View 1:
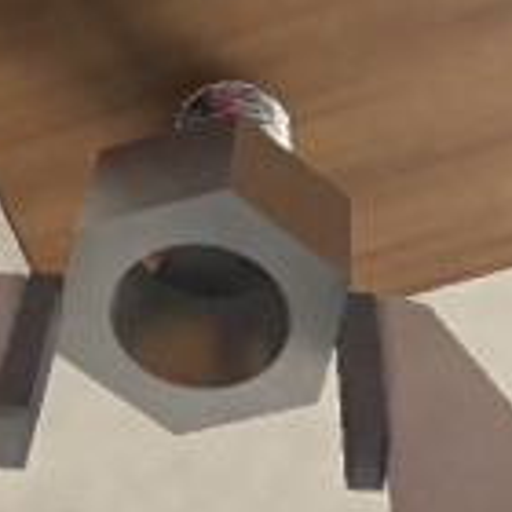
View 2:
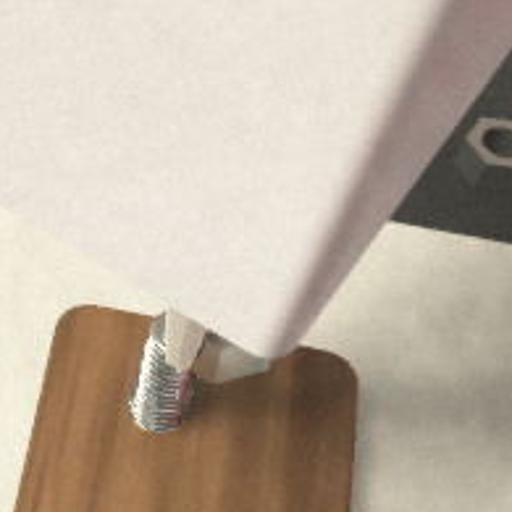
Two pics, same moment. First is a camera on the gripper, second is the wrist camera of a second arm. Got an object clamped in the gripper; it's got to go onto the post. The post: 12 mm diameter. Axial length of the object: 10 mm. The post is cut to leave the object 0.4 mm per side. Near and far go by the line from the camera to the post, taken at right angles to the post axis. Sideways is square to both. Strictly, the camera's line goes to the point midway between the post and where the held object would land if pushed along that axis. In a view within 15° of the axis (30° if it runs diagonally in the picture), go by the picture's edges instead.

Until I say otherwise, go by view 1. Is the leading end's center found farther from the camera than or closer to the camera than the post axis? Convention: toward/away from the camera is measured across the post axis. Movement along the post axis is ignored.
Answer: closer
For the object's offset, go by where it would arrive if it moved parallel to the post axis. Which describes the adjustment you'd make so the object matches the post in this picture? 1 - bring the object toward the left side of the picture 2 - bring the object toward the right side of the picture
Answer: 2
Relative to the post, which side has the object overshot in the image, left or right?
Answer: Left
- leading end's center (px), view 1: (213, 231)
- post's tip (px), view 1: (217, 293)
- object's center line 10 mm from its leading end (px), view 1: (200, 316)
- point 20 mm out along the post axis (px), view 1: (200, 469)
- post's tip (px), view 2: (181, 331)
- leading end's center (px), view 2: (218, 340)
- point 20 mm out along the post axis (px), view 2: (203, 262)
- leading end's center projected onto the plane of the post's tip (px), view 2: (215, 347)
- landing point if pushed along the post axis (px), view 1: (215, 215)
